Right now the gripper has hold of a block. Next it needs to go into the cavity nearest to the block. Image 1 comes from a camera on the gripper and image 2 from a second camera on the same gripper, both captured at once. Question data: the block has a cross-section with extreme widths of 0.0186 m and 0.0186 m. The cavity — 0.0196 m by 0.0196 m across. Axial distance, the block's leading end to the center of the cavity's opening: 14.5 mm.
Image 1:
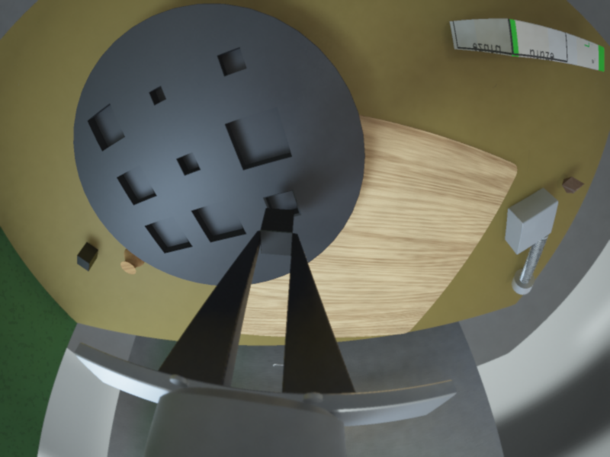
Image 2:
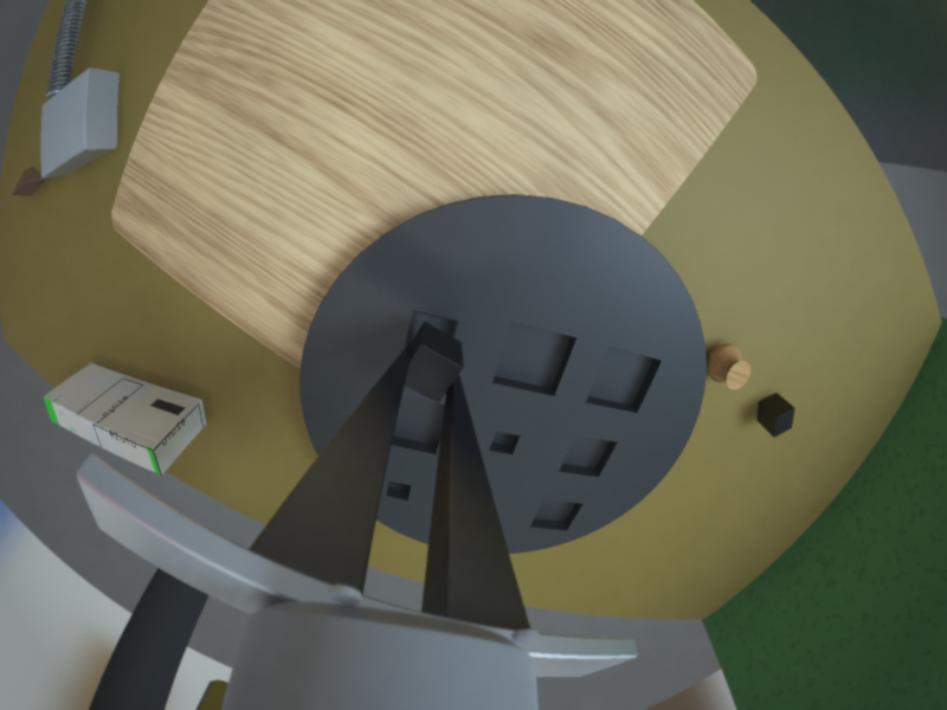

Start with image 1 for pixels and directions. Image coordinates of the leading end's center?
[279, 220]
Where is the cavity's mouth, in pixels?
[282, 206]
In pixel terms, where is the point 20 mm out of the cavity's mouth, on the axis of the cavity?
[281, 223]
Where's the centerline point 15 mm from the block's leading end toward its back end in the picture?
[277, 234]
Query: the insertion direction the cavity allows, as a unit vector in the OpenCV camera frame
[-0.05, -0.63, 0.78]
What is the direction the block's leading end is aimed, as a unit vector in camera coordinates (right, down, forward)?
[0.01, -0.62, 0.79]
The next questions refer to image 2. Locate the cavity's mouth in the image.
[430, 336]
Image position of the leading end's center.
[432, 348]
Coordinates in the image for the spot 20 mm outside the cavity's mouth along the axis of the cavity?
[426, 354]
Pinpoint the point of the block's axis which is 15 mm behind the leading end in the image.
[430, 364]
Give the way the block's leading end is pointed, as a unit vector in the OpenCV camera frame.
[-0.06, -0.44, 0.89]
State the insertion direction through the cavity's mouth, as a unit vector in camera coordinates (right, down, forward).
[-0.01, -0.41, 0.91]
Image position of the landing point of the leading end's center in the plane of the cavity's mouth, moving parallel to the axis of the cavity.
[434, 336]
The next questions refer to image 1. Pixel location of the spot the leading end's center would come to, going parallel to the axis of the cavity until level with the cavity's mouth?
[280, 208]
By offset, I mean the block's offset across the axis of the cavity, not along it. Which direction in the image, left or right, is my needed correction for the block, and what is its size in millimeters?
Right, 1.5 mm
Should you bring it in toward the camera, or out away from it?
In toward the camera
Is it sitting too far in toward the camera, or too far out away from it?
Too far out away from it
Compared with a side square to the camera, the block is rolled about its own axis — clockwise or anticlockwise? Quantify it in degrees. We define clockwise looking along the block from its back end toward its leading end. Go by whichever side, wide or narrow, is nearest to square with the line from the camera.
6° anticlockwise
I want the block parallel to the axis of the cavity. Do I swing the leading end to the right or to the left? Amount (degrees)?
3° left
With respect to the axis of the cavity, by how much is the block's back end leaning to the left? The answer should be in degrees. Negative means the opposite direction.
3
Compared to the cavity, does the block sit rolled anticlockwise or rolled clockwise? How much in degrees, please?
19° clockwise
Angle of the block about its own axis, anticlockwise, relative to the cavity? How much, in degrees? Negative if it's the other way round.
-19
